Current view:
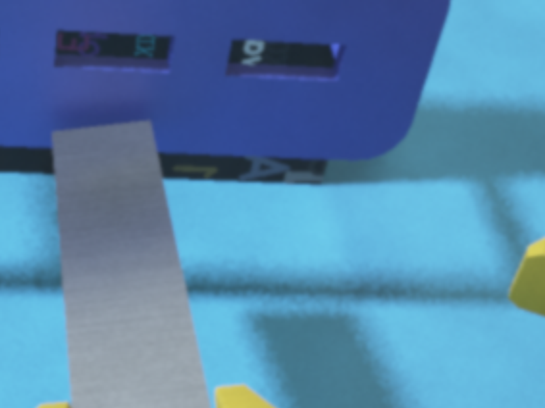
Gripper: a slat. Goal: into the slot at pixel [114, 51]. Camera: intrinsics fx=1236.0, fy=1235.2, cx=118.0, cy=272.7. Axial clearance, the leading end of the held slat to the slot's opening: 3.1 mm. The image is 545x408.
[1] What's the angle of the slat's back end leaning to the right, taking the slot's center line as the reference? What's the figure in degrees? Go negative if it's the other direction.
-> +2
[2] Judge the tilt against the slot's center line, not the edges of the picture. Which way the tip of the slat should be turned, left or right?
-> It should be turned to the right.
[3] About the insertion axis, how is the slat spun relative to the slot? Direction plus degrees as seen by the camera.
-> CCW 10°
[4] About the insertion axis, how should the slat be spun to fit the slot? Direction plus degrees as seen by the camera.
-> CW 10°
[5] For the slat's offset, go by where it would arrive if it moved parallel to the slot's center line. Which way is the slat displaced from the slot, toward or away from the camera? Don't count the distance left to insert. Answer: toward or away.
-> away
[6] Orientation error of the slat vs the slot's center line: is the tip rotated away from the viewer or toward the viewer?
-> away
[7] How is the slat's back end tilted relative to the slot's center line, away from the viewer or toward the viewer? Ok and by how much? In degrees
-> toward, 9°
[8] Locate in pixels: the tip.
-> (102,137)
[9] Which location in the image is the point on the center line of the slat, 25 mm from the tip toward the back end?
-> (114,222)
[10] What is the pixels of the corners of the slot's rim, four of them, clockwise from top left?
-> (56,29), (175,36), (169,73), (53,67)
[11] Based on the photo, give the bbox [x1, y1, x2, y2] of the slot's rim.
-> [53, 29, 175, 73]
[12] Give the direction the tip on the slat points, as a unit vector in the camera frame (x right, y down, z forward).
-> [-0.08, -0.57, 0.82]
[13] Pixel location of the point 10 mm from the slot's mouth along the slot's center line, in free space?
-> (117,90)
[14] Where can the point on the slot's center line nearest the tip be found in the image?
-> (115,63)
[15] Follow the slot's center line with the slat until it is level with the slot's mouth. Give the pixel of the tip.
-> (101,125)
